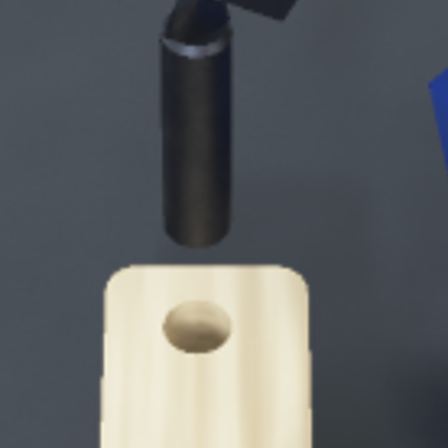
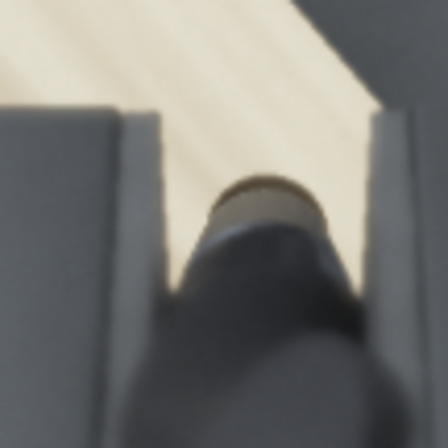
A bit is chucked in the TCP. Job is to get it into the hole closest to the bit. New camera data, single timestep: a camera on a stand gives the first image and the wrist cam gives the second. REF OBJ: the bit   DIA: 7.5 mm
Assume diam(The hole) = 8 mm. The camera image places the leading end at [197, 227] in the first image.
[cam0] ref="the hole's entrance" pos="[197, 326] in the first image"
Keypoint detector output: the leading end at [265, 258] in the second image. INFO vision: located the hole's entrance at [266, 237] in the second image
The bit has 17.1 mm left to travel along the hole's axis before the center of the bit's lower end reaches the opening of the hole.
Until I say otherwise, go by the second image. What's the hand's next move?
It's lined up and straight, so push it straight in.
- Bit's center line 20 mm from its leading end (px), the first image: [196, 99]
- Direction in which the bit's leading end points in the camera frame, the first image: [0.00, 0.67, 0.74]
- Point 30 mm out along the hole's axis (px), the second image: [266, 278]
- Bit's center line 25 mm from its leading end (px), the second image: [265, 302]
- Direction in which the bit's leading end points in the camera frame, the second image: [0.00, -0.15, 0.99]
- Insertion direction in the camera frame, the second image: [0.00, -0.15, 0.99]
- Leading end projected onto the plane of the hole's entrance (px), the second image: [265, 237]
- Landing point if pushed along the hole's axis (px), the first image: [197, 327]

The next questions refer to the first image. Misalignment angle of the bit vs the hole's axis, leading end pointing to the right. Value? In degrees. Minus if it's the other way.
0
